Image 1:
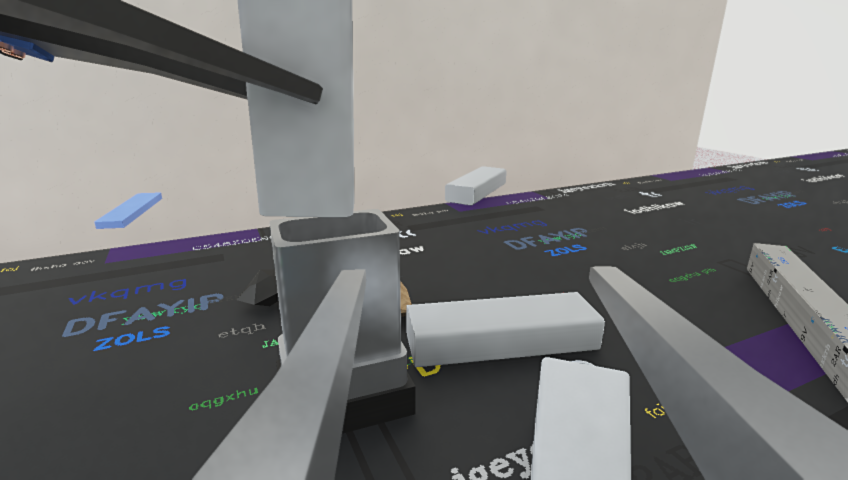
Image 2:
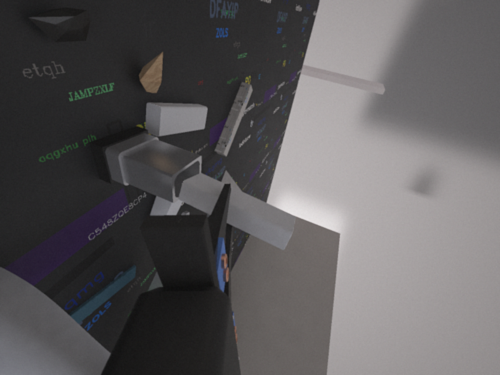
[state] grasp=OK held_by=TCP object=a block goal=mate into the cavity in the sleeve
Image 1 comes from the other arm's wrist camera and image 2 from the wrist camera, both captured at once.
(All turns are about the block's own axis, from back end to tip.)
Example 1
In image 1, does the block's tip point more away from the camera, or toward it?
away
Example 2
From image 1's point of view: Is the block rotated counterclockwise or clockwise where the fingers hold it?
clockwise
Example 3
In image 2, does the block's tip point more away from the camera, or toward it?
away
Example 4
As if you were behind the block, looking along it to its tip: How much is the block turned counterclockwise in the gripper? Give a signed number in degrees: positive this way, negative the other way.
-16
